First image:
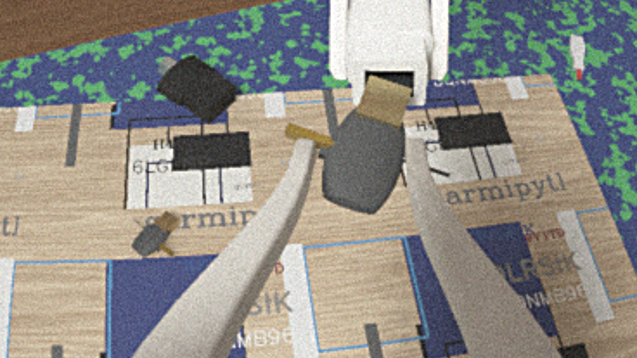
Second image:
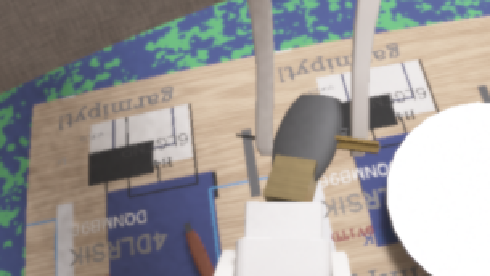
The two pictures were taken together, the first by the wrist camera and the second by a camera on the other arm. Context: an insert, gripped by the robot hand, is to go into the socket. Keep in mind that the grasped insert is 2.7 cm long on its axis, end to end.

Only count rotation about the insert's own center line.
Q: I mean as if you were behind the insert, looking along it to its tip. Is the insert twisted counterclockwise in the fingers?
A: no
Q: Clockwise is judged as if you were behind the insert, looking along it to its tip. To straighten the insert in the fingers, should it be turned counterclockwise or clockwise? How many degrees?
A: counterclockwise, 10°
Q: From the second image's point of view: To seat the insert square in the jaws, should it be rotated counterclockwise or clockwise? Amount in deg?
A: clockwise, 10°
